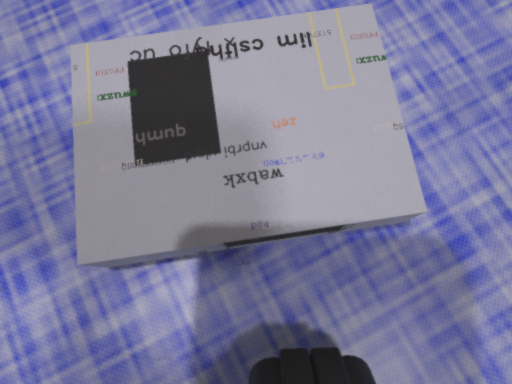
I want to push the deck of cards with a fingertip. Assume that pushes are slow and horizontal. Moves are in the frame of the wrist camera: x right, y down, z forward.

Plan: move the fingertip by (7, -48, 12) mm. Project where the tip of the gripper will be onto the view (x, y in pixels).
(329, 175)

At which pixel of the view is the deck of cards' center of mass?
(238, 135)

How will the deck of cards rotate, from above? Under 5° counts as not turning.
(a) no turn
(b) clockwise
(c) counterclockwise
c
